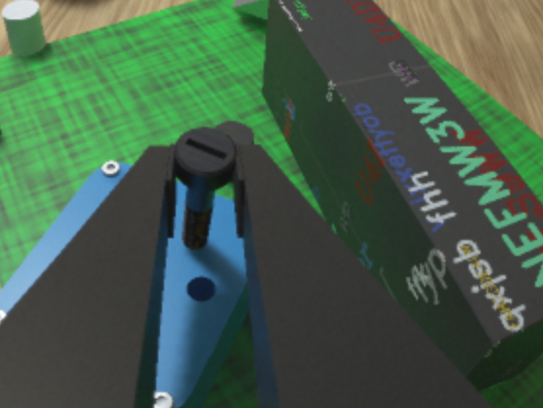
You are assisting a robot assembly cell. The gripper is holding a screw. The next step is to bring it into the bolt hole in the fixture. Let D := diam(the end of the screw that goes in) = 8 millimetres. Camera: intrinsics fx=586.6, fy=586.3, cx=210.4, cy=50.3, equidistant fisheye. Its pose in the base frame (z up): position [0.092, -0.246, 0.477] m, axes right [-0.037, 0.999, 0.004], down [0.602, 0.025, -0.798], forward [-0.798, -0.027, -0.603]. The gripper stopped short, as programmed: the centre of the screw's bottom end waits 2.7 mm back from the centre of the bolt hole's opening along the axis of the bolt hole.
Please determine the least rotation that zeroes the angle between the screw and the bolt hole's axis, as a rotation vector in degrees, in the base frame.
[5, -5, 0]
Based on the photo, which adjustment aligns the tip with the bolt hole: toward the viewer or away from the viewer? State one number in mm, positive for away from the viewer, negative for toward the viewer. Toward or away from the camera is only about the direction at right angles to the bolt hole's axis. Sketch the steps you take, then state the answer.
Tip at (194, 239), bolt hole at (201, 288)
Gap along the axis ≈ 2.7 mm
Pushed straight in, it lands at (194, 244)
Its miss has a component of 44.6 px away from the viewer
Scale that way ≈ 2.82 px/mm
Offset = 44.6 / 2.82 = 15.8 mm
=> -15.8
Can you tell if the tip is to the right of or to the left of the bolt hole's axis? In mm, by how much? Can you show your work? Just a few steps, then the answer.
Tip at (194, 239), bolt hole at (201, 288)
Gap along the axis ≈ 2.7 mm
Pushed straight in, it lands at (194, 244)
Its miss has a component of 5.2 px to the left
Scale that way ≈ 3.39 px/mm
Offset = 5.2 / 3.39 = 1.5 mm
=> 1.5 mm left
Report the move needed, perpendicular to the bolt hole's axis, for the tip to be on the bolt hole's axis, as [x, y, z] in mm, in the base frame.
[15.7, 2.7, 0.0]
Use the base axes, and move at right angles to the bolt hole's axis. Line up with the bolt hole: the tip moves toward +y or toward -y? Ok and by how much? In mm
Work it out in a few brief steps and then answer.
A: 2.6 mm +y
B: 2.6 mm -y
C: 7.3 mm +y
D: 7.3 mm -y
Move to the right ≈ 1.5 mm, along [-0.07, 1.00, 0.00]
Move away from the viewer ≈ -15.8 mm, along [-1.00, -0.07, 0.00]
y: 1.5 × 1.0 + -15.8 × -0.07 = 2.6 mm
=> A
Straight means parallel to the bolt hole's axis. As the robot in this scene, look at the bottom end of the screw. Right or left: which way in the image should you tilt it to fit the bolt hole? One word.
right
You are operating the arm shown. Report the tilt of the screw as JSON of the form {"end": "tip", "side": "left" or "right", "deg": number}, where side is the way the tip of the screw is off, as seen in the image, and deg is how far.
{"end": "tip", "side": "left", "deg": 4}
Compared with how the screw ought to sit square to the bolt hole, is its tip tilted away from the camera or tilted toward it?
Away from the camera
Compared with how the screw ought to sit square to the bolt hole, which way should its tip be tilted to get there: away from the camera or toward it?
Toward it
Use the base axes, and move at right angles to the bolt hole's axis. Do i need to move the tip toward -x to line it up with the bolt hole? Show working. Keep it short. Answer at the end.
Move to the right ≈ 1.5 mm, along [-0.07, 1.00, 0.00]
Move away from the viewer ≈ -15.8 mm, along [-1.00, -0.07, 0.00]
x: 1.5 × -0.07 + -15.8 × -1.0 = 15.7 mm
=> No
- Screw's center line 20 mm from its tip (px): (199, 204)
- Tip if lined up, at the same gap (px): (201, 284)
